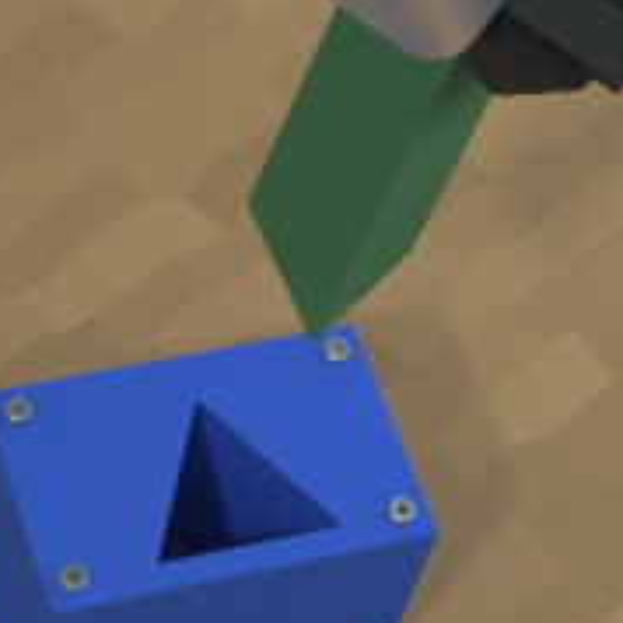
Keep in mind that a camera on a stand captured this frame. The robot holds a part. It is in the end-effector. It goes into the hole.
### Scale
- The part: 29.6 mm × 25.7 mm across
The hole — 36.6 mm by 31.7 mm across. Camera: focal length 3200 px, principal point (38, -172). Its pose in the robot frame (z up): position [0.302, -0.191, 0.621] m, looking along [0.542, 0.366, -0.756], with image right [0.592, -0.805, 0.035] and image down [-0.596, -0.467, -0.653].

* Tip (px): (323, 265)
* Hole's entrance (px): (232, 494)
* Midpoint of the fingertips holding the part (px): (436, 11)
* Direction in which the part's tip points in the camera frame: [-0.24, 0.69, 0.68]
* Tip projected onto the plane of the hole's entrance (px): (252, 474)
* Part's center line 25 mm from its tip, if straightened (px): (352, 178)

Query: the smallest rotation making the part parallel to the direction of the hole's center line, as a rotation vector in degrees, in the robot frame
[-3, -6, 0]

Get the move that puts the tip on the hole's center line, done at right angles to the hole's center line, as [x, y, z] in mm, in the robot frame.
[-6.0, 0.5, 0.5]

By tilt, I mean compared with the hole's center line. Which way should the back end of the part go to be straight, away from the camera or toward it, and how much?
Toward the camera, 5 degrees.

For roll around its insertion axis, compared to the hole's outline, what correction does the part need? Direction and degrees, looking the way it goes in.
Clockwise 33°

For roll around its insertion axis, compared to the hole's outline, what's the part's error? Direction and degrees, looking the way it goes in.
Counterclockwise 33°

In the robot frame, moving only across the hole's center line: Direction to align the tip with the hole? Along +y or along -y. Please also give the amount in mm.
0.5 mm +y

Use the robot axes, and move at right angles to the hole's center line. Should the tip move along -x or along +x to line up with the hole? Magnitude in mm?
6.0 mm -x

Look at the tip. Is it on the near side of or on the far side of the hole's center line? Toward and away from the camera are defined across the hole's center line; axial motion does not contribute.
Far side

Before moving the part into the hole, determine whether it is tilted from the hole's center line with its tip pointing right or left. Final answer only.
Left

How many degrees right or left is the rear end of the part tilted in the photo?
5° right.
